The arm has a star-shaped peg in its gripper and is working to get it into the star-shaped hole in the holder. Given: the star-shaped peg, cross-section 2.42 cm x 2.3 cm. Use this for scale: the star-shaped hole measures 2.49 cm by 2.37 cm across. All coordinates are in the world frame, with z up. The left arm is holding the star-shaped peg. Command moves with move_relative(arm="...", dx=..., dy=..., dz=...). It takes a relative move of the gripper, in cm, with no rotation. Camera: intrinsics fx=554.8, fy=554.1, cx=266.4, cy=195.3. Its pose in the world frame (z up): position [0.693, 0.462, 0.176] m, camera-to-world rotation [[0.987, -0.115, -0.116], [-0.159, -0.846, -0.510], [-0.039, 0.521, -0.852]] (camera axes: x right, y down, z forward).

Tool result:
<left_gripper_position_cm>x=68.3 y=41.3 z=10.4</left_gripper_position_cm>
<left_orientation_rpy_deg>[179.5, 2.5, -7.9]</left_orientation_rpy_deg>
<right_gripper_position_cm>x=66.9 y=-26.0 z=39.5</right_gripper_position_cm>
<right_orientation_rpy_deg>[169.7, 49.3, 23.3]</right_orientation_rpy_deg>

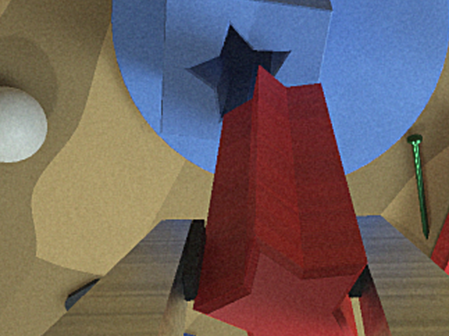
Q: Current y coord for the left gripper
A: 41.3
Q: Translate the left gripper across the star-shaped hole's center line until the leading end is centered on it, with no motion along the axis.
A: move_relative(arm="left", dx=-0.8, dy=0.7, dz=0.0)
